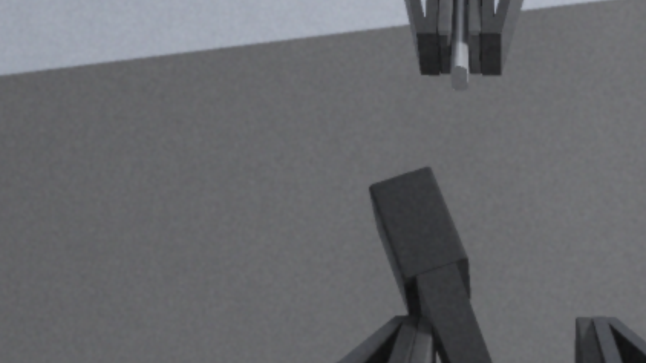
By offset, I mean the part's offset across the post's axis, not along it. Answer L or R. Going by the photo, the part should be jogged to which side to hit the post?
R
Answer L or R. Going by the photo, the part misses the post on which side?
L
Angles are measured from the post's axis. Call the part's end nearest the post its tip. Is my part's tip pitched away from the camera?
Yes.
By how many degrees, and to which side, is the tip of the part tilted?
21.3° to the left
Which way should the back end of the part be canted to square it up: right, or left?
It should be canted left.
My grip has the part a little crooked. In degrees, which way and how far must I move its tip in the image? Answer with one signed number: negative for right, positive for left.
-21.3°
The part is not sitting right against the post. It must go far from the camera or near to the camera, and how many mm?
Far from the camera, by 4.7 mm.
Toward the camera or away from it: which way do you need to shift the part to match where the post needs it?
Away
